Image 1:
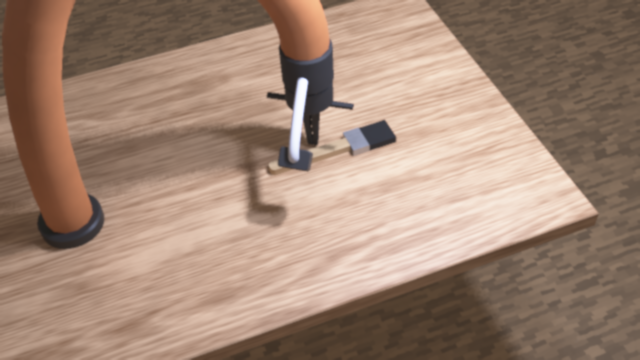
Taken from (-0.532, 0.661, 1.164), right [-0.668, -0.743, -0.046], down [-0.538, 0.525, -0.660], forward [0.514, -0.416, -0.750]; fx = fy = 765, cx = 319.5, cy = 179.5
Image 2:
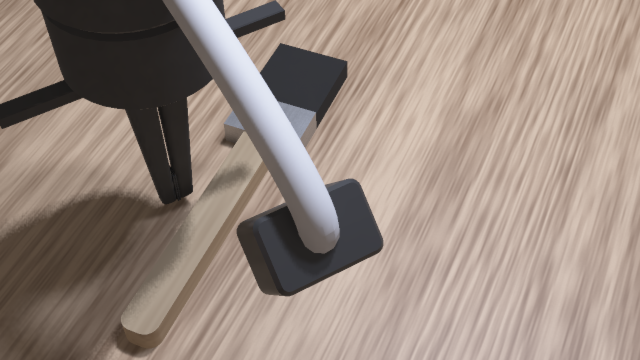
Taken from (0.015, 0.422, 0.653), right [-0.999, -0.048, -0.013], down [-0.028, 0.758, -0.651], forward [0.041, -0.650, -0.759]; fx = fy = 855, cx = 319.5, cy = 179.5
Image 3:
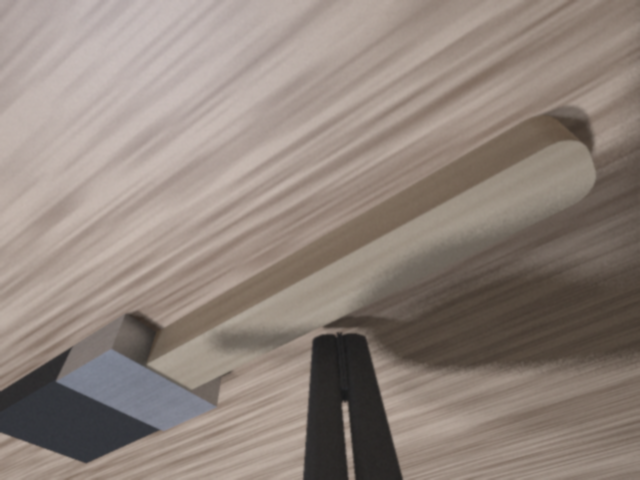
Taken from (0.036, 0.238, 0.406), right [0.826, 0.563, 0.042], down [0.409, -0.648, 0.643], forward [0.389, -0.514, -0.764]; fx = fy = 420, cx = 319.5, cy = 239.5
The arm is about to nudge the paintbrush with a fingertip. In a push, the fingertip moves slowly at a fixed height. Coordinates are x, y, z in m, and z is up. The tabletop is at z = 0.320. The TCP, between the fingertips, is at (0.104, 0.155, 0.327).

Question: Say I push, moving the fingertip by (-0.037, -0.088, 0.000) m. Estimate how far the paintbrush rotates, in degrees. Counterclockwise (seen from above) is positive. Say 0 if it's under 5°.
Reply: -18

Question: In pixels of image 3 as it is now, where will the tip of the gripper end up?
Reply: (123, 430)

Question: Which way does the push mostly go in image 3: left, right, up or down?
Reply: left

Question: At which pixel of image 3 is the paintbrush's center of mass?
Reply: (191, 351)

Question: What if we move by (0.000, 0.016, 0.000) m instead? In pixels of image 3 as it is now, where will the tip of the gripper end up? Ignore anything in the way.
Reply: (370, 311)

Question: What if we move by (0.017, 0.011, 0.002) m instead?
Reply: (404, 343)

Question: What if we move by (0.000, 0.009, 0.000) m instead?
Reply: (357, 322)

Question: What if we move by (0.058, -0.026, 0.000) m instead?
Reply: (418, 421)

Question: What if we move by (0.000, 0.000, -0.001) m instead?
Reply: (338, 336)
